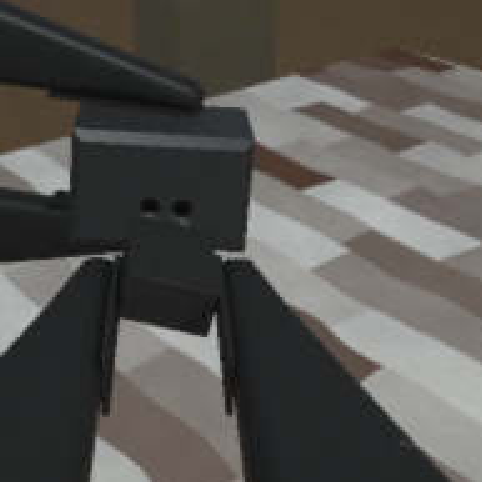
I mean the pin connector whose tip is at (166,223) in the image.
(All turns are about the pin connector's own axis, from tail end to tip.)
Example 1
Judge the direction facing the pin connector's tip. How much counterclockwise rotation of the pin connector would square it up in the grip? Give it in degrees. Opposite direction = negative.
-14
